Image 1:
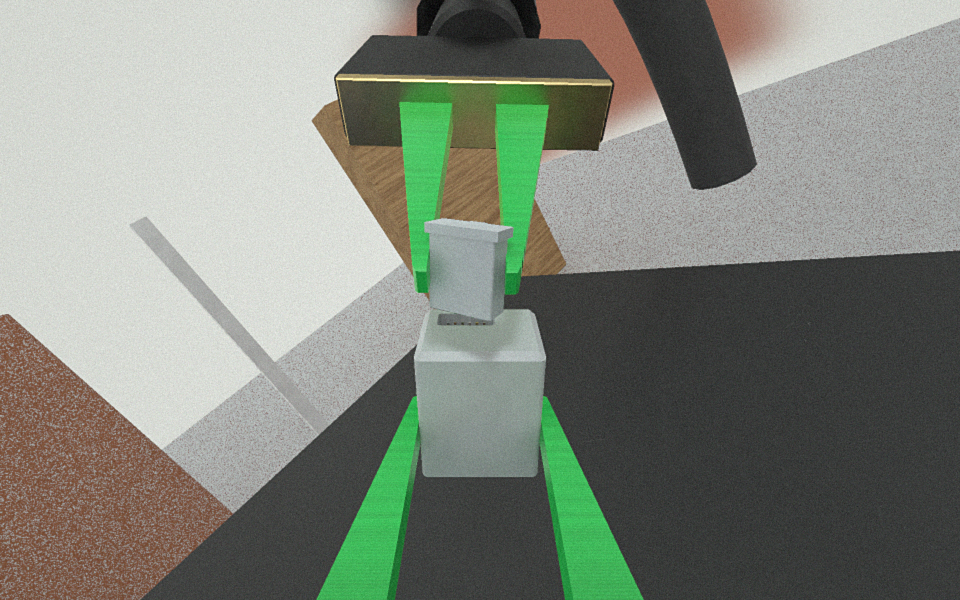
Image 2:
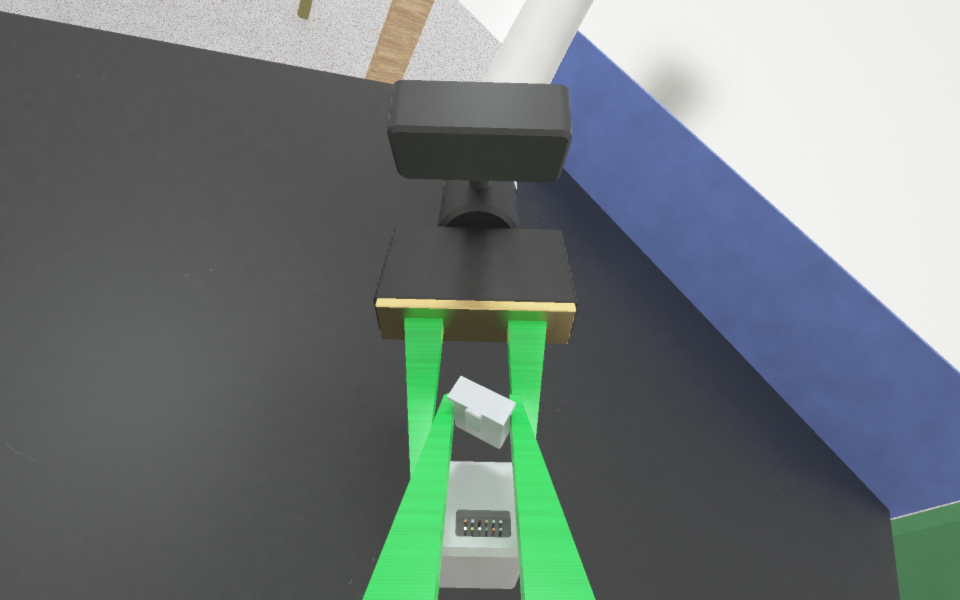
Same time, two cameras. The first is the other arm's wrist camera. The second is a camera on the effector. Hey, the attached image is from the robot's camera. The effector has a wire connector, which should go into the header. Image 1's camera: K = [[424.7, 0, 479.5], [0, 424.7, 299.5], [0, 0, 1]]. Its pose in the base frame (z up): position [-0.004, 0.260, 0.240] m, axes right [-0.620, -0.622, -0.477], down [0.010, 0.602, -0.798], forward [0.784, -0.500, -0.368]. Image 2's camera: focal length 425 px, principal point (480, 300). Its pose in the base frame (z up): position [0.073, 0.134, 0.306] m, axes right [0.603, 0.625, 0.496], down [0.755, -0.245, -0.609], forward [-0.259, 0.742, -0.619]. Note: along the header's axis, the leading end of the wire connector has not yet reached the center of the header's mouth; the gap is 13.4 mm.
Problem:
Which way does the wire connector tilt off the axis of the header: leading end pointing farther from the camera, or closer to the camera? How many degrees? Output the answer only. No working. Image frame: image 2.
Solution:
farther, 5.6°
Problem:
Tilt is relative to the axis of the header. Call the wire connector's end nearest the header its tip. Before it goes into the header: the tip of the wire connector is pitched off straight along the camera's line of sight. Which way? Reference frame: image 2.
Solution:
Away from the lens
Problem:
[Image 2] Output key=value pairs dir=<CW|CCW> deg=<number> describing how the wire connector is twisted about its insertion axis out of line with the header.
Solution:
dir=CW deg=28.2
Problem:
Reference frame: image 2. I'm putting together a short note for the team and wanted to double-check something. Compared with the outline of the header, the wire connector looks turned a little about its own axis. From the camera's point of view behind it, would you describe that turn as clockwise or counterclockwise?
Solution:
Clockwise
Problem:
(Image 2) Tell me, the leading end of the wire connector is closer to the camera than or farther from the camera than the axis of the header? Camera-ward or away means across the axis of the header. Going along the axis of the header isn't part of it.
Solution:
farther
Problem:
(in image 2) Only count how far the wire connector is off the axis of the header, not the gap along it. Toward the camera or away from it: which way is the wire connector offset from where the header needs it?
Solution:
Away
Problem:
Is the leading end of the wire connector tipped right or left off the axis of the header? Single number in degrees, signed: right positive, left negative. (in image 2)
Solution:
2.0
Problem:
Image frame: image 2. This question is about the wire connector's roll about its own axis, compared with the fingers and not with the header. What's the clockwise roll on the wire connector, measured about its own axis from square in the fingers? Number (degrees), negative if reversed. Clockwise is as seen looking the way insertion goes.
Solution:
28.2
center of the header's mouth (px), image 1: (465, 319)
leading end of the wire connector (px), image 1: (465, 310)
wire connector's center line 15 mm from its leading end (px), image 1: (468, 240)
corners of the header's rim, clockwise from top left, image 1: (438, 313), (493, 313), (494, 325), (436, 325)
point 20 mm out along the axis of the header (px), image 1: (464, 249)
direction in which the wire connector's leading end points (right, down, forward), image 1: [-0.04, 0.94, 0.33]
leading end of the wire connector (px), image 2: (482, 428)
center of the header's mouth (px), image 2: (483, 523)
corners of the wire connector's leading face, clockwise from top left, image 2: (465, 407), (510, 430), (499, 449), (454, 425)
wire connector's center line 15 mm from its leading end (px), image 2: (481, 405)
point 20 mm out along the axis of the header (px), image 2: (485, 495)
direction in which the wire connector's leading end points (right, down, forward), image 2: [0.02, 0.64, 0.77]
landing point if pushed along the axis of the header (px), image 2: (481, 449)
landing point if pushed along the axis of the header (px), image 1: (466, 363)
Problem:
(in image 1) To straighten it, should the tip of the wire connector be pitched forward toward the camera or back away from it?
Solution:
The tip should be pitched back away from the camera.
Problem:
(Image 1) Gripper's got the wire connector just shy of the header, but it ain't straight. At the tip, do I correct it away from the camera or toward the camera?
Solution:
Away
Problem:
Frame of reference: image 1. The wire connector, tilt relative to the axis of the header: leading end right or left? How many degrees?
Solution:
left, 2.5°
